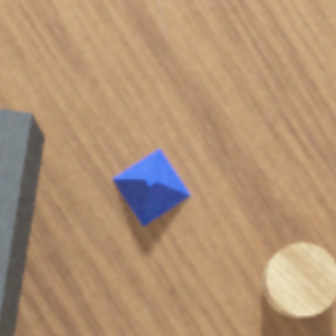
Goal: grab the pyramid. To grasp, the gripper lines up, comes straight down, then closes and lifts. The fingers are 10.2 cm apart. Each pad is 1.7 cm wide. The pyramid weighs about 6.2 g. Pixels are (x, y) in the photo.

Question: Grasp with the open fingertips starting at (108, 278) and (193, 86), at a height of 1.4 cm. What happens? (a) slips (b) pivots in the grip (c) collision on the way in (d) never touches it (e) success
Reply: a
